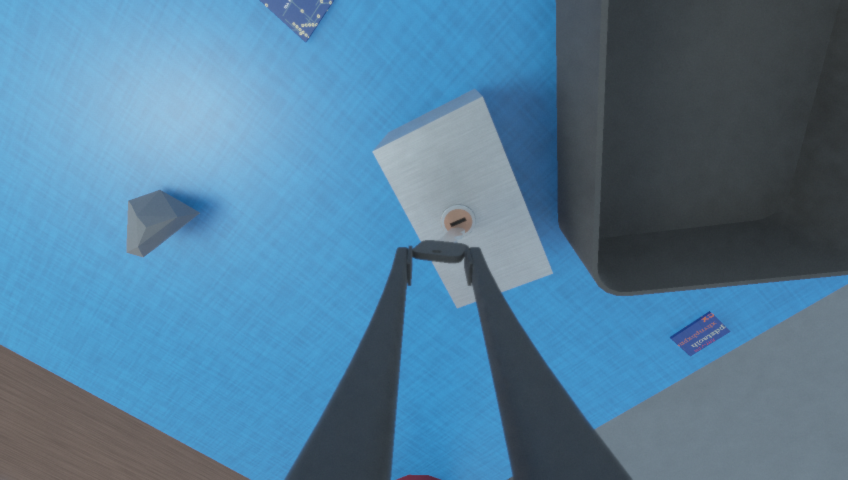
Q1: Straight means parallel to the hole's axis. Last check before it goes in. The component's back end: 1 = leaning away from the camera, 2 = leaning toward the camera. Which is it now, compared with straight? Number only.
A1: 2
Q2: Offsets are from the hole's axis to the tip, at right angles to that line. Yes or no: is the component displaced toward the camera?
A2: No
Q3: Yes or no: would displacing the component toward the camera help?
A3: Yes
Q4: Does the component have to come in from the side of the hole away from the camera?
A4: Yes
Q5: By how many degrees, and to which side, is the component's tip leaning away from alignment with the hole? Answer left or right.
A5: 12 degrees, right
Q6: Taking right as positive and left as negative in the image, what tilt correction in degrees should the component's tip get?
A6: -12°
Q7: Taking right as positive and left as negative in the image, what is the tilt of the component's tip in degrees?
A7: 12°
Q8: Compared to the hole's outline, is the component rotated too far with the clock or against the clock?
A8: with
